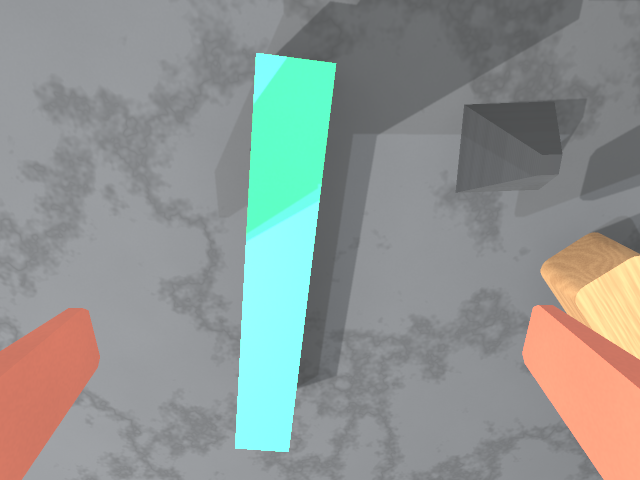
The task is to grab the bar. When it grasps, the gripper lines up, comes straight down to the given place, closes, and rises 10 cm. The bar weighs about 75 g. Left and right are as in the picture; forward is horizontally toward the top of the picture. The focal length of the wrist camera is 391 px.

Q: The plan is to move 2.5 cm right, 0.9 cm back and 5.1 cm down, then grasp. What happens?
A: It's held firmly, and lifts cleanly.

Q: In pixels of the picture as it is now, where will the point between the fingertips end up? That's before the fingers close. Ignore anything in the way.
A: (381, 271)

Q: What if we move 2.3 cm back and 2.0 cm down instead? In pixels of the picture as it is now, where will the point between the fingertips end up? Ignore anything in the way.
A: (313, 357)

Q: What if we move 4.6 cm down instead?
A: (312, 254)

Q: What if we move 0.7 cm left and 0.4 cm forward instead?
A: (284, 318)

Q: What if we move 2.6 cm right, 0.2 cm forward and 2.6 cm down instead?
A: (400, 274)
